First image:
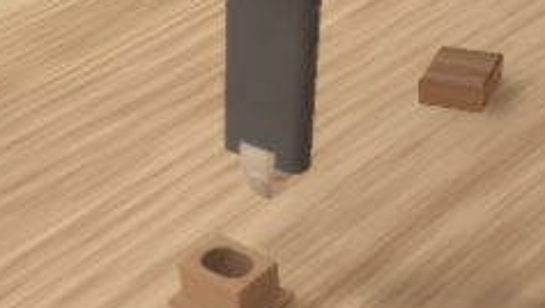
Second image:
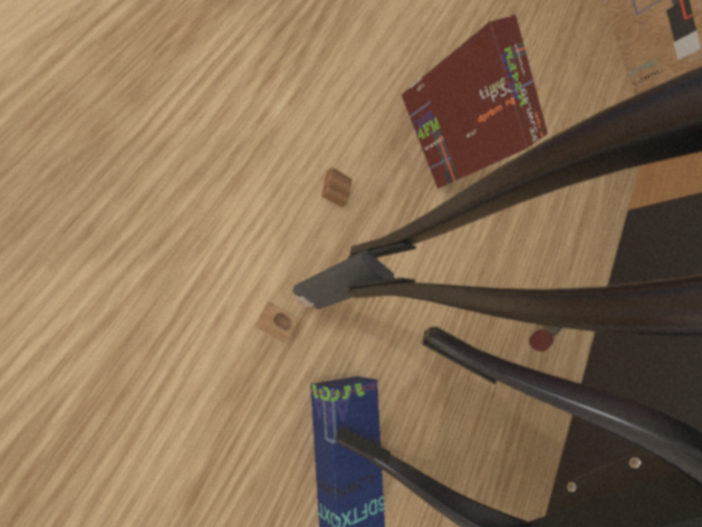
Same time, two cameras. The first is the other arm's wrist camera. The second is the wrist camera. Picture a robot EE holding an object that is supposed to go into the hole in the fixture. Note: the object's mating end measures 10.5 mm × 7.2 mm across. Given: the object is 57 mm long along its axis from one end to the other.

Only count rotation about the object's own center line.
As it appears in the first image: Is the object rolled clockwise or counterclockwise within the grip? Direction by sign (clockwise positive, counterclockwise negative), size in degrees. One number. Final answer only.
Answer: +28
